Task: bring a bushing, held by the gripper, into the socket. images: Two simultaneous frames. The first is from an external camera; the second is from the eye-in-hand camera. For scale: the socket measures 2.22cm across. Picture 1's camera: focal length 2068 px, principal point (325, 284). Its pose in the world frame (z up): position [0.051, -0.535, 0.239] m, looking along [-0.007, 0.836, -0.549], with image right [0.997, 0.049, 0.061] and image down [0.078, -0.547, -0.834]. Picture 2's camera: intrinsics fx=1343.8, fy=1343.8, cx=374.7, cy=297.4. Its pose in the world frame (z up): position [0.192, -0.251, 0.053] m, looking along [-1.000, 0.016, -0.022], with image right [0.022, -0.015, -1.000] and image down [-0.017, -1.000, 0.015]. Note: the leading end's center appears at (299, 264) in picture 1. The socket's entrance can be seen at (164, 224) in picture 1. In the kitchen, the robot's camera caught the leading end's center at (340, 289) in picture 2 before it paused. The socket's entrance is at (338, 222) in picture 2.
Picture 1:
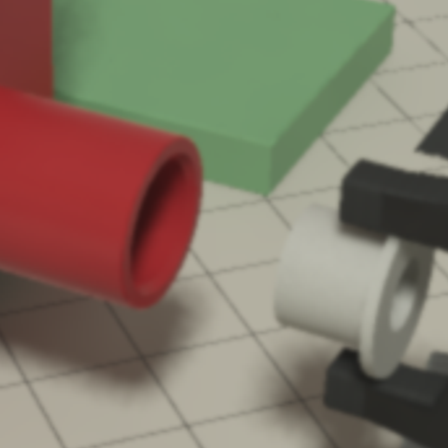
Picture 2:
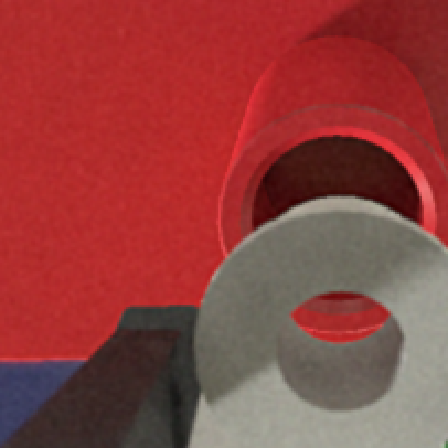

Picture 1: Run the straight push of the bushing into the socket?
Yes. It's lined up and straight, so guide it straight in.
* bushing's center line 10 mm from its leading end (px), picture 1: (355, 280)
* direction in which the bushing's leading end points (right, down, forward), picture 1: [-0.92, -0.27, 0.29]
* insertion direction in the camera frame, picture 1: [-0.92, -0.26, 0.30]
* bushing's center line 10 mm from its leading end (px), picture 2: (340, 321)
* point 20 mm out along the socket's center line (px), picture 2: (338, 272)
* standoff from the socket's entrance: 25.2 mm
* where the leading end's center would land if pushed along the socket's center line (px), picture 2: (339, 225)
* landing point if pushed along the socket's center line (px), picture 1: (163, 226)

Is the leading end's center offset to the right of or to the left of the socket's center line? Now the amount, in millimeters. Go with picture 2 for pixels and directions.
0.2 mm right
